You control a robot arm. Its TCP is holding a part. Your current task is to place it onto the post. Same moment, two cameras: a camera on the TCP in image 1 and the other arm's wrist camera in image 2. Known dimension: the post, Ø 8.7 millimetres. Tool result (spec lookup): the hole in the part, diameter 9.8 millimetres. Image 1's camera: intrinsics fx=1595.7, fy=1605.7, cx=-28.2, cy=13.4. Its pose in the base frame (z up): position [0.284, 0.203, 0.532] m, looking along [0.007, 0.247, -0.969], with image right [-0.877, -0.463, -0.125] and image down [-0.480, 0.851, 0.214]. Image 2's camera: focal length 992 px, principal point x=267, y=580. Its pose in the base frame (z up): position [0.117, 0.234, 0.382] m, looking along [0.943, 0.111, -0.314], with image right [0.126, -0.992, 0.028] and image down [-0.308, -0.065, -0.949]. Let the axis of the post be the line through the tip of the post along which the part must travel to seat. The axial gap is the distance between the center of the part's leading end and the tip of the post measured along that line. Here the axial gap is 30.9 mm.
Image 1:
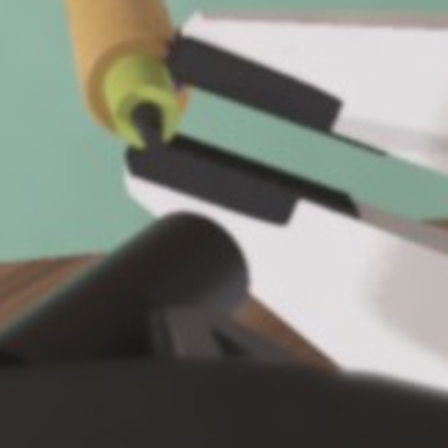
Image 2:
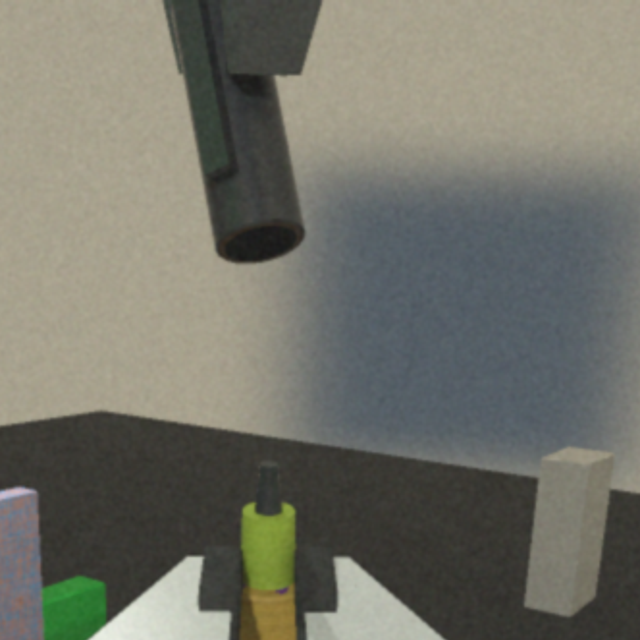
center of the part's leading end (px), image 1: x=195, y=268
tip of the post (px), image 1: x=153, y=139
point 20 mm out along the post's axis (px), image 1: x=173, y=208
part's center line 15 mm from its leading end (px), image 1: x=120, y=327
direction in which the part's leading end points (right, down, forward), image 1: [0.56, -0.22, 0.80]
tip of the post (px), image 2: x=268, y=463
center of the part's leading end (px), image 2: x=260, y=244
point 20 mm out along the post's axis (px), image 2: x=269, y=325
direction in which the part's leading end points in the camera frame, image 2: [0.18, 0.98, -0.11]
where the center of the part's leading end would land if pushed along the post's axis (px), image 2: x=260, y=466
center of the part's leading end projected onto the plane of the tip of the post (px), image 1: x=160, y=152
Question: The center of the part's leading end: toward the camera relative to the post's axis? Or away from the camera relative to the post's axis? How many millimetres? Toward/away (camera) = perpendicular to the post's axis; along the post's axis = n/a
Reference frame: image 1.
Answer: away, 2 mm
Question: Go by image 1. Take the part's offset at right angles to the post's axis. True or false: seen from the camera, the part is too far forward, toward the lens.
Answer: False
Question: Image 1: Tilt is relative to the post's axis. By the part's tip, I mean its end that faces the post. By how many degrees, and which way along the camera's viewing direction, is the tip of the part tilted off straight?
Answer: 12° away from the camera
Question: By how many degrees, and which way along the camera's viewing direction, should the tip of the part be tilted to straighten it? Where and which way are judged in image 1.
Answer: 12° toward the camera
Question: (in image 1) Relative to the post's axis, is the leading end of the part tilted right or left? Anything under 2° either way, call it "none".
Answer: right
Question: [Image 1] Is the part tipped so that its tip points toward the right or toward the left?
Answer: Its tip points toward the right.
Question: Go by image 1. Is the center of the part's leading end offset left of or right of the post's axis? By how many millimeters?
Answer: 0 mm
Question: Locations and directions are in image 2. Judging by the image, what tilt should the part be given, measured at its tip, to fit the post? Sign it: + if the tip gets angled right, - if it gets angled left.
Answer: -11°
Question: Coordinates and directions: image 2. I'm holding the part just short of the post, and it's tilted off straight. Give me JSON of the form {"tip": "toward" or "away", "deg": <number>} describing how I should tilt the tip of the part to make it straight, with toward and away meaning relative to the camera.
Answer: {"tip": "away", "deg": 33}
